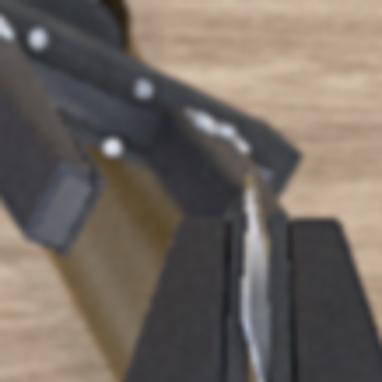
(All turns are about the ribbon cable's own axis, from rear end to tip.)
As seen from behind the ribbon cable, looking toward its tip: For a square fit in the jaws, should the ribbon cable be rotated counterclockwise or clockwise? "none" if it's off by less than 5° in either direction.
clockwise
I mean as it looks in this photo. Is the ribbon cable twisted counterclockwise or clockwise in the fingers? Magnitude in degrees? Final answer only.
counterclockwise, 12°
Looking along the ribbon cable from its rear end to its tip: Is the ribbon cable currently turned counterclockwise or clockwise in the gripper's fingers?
counterclockwise
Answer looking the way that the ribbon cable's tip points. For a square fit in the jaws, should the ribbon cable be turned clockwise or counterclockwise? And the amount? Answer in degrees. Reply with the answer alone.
clockwise, 12°
